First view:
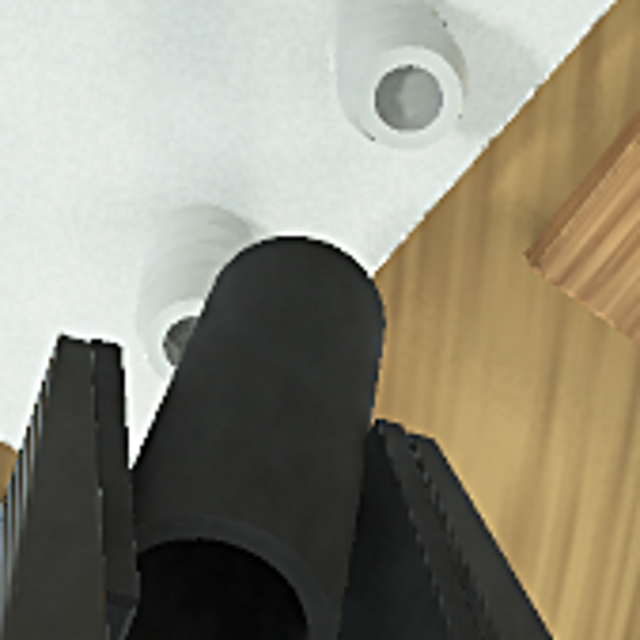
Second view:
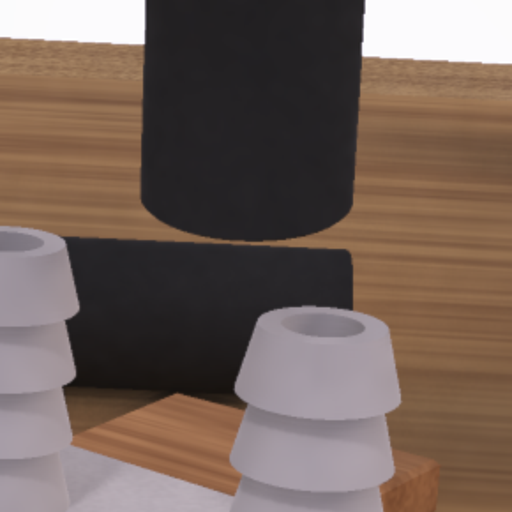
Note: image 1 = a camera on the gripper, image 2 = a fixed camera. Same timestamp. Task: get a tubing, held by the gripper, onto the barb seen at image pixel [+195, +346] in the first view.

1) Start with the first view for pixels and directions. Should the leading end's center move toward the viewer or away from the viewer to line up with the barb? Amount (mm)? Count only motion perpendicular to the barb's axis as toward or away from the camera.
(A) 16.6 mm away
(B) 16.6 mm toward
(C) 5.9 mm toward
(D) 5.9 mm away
D

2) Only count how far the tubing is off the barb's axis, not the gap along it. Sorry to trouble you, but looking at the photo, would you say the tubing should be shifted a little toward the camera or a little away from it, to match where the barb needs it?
away

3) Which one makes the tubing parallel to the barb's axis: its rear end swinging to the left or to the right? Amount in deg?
Right, 8°

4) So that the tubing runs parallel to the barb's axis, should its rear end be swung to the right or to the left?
Right

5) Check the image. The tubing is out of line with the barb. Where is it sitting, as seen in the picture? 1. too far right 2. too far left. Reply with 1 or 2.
1

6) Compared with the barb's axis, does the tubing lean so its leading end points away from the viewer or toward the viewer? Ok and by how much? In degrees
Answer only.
Away, 2°
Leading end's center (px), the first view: x=295, y=320
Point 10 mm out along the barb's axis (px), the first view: x=193, y=392
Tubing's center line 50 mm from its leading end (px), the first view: x=205, y=624
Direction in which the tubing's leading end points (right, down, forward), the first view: [0.21, -0.44, 0.87]
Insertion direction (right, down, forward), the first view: [0.06, -0.47, 0.88]
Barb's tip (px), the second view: x=323, y=325
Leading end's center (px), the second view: x=246, y=201
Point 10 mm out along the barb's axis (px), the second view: x=333, y=197
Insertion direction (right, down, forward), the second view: [-0.03, 0.94, 0.35]
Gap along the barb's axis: 7.0 mm
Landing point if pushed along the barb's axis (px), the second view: x=240, y=287
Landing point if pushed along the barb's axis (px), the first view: x=293, y=289

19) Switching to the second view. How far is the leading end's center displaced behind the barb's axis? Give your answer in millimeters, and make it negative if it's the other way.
9.1
